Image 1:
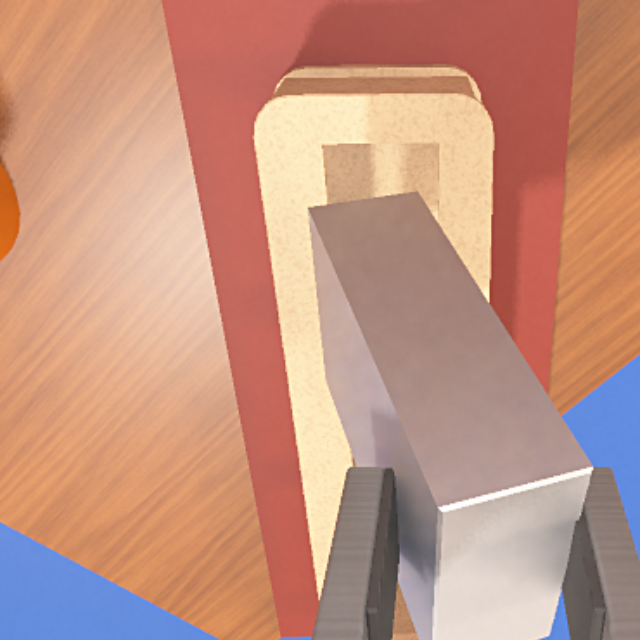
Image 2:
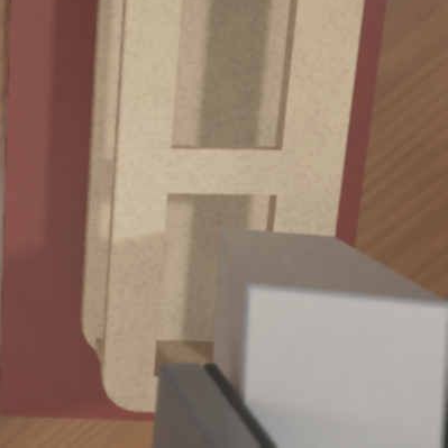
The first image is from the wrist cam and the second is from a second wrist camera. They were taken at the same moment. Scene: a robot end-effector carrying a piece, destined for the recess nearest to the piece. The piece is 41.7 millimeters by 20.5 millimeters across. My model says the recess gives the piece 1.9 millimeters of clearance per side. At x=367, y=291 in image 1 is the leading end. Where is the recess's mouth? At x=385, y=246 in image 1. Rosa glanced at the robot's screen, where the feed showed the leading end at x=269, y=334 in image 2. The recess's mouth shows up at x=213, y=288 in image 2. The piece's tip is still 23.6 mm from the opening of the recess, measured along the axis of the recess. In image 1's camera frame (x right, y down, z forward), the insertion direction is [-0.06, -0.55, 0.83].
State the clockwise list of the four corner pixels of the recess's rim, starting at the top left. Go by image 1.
x=321, y=144, x=438, y=142, x=440, y=334, x=339, y=337
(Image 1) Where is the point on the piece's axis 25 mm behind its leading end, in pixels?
x=405, y=372
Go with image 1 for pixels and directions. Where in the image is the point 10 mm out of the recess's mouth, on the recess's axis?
x=384, y=264
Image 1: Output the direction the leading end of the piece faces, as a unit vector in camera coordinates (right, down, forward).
[-0.35, -0.68, 0.65]
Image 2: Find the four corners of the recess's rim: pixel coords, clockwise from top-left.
x=167, y=193, x=277, y=194, x=257, y=379, x=153, y=376
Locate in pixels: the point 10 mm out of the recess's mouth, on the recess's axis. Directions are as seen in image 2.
x=228, y=306
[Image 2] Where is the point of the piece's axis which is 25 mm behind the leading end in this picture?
x=285, y=368
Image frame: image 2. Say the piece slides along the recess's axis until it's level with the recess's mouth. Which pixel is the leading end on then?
x=227, y=288
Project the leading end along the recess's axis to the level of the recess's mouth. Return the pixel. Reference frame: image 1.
x=371, y=247
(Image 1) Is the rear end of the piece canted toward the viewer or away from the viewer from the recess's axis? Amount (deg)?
away, 10.1 degrees
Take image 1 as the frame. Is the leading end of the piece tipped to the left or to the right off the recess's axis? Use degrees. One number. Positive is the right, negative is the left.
-18.1
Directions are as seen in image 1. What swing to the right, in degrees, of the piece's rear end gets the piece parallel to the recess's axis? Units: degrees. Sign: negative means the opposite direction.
-18.1
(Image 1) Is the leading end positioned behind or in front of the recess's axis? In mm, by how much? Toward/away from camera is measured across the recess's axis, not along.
behind, 0.4 mm
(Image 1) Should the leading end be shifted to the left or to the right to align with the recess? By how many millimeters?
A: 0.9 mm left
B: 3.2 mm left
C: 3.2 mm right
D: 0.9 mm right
C
